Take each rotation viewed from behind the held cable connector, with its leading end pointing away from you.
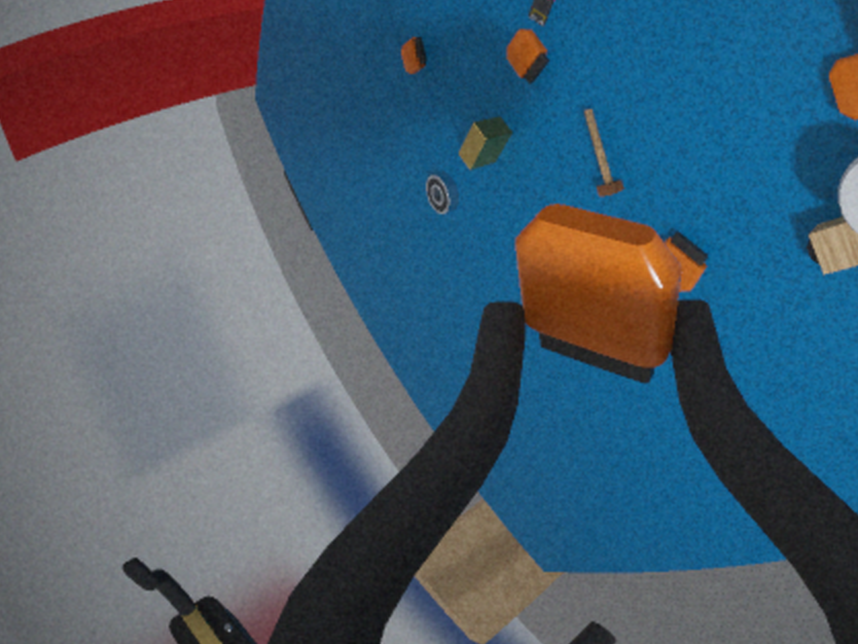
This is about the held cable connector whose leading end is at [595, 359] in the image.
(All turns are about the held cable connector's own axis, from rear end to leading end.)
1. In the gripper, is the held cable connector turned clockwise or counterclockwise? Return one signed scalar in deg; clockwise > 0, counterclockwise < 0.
26.4
